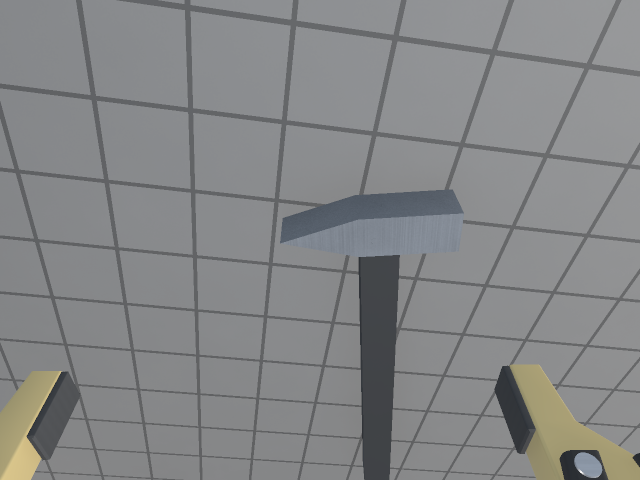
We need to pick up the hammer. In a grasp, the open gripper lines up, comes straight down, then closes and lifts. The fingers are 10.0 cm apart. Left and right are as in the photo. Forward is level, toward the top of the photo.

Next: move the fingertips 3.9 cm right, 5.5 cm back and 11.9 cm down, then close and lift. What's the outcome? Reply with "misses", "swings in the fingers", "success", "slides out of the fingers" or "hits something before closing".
success

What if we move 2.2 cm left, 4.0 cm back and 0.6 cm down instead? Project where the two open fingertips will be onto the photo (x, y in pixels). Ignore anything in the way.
[51, 450] and [387, 445]

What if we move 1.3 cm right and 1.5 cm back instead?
[144, 419] and [534, 414]

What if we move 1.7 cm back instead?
[96, 424] and [482, 419]
